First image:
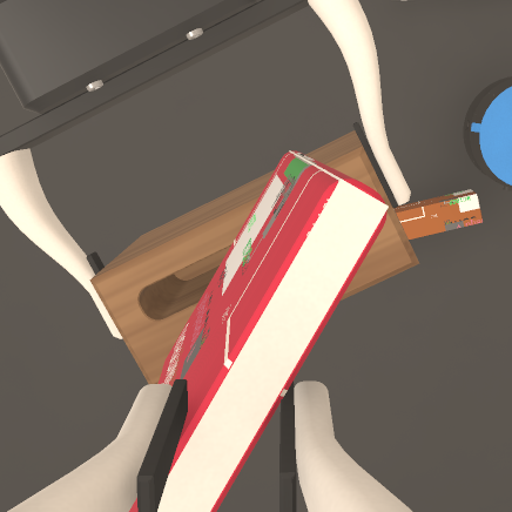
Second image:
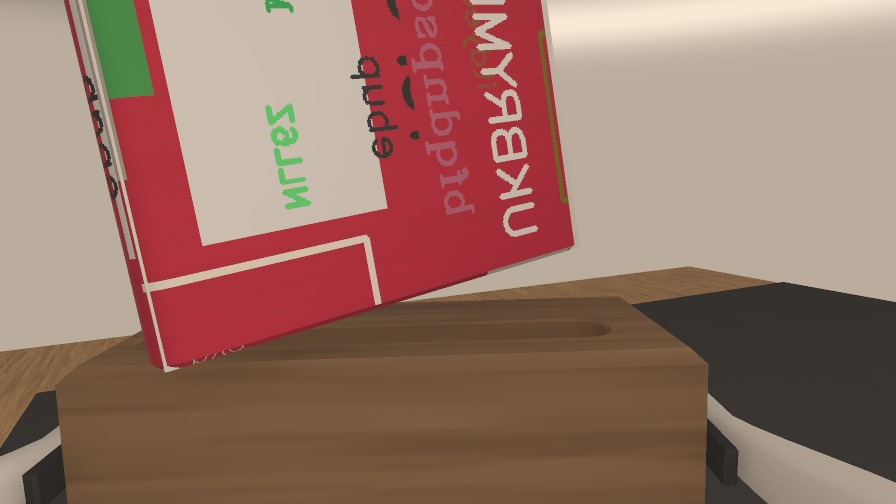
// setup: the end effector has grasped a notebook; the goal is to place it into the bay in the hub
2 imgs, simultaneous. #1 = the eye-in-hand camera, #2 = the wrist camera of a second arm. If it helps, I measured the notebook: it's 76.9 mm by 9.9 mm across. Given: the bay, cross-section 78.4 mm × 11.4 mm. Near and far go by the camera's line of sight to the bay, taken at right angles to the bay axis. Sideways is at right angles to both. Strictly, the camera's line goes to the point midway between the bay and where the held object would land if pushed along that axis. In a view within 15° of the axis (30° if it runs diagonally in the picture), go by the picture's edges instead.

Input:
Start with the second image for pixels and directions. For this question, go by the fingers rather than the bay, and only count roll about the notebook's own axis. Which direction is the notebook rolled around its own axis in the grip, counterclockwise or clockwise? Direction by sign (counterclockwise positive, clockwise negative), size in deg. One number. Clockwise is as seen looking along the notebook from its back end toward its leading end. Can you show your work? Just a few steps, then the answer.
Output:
Across its leading end, its midline runs from (157, 367) to (563, 246)
Square in the fingers, that would run from (235, 385) to (485, 249)
So it's rolled about 30° clockwise
Answer: -30

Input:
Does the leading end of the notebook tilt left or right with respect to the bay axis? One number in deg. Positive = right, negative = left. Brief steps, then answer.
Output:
Leading end at (401, 295)
30 mm back along its center line: (368, 114)
If it were straight, that would be at (394, 111)
The difference has a component of 25.8 px left
At about 6.27 px/mm, that's 25.8 / 6.27 = 4.1 mm
Its back end leans asin(4.1 / 30) = 8° that way, so its leading end points right
Answer: 8

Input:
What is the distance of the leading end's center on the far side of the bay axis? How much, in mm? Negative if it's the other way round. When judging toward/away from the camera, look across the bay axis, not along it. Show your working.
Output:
The second image: leading end at (401, 295), bay at (374, 333)
The first image: leading end at (238, 266), bay at (254, 255)
Let g be the gap along the axis, d the offset away from the second image's camera, and s the offset to the right in the second image
s ≈ 4.6 mm
In the second image it looks 6.0 mm out along the axis: 0.96 g + 0.26 d - 0.01 s = 6.0
In the first image it looks -3.2 mm across the axis (right is positive): 0.81 d - 0.59 s = -3.2
Solving: g = 6.5 mm, d = -0.6 mm
Answer: -0.6

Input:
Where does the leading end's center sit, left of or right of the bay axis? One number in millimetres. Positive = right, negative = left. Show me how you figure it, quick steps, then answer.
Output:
Leading end at (401, 295), bay at (374, 333)
Gap along the axis ≈ 6.5 mm
Pushed straight in, it lands at (402, 332)
Its miss has a component of 27.7 px right
Scale that way ≈ 5.99 px/mm
Offset = 27.7 / 5.99 = 4.6 mm
Answer: 4.6

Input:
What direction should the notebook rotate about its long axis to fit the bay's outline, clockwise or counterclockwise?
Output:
clockwise

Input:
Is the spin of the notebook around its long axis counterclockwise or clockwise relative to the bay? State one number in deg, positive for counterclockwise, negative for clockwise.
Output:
33
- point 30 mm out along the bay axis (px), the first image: (243, 283)
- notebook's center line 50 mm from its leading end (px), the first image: (236, 309)
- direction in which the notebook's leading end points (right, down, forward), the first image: [-0.10, -0.11, 0.99]
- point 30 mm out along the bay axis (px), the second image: (367, 153)
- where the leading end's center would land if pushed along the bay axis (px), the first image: (240, 261)

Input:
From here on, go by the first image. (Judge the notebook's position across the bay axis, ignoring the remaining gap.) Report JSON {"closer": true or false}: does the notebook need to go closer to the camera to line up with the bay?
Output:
{"closer": true}

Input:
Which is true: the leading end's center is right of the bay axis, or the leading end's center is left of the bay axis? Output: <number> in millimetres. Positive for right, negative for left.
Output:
-3.2

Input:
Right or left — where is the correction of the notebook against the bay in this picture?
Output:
Right

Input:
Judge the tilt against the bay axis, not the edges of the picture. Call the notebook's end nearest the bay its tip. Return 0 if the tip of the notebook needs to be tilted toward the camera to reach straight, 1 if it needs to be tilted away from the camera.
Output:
0
